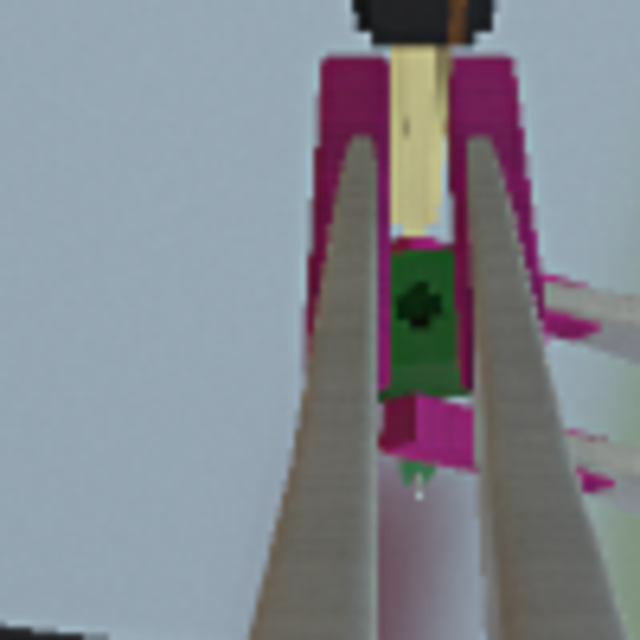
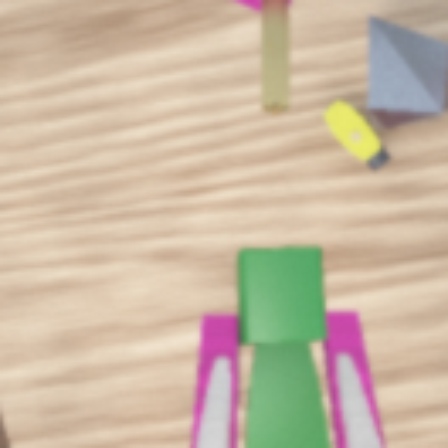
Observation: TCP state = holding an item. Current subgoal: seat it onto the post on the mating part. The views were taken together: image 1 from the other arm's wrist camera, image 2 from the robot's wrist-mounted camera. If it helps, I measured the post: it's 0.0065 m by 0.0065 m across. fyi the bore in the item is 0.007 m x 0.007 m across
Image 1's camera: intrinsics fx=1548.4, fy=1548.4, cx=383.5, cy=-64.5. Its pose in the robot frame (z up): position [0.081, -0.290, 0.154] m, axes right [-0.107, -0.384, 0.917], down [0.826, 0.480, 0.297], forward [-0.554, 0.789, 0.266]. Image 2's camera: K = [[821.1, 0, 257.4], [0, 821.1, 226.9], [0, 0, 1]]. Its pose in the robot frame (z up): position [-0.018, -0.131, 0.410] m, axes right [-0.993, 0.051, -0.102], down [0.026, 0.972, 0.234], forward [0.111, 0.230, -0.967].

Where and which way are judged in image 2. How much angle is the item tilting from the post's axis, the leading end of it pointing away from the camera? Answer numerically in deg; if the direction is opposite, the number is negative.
0

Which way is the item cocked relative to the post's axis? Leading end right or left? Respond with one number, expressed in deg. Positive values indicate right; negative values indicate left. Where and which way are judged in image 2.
-2

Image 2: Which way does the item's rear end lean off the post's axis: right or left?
right

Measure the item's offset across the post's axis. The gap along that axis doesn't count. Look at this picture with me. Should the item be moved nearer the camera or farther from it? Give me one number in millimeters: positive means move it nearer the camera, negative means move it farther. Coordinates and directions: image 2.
-1.3 mm

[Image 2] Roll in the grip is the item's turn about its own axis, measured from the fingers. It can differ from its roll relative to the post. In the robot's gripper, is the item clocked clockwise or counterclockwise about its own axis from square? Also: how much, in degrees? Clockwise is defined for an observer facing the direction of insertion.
clockwise, 5°

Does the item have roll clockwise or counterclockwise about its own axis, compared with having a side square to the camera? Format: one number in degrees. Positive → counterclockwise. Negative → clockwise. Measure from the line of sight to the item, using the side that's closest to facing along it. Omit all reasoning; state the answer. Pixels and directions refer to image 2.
-6
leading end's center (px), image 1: x=418, y=305
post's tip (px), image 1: x=413, y=216
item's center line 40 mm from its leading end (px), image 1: x=415, y=380
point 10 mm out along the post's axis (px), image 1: x=412, y=245
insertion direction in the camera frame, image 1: [0.00, -0.56, -0.83]
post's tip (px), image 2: x=276, y=112
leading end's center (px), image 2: x=276, y=252
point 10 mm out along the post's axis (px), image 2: x=276, y=155
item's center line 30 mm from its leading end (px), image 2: x=284, y=391
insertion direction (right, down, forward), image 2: [-0.01, -0.99, 0.16]
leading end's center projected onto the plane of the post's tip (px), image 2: x=275, y=110
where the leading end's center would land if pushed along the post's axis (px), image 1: x=423, y=217

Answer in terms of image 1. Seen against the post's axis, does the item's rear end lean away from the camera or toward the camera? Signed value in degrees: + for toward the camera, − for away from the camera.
-2

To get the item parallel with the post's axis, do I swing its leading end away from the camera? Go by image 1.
yes
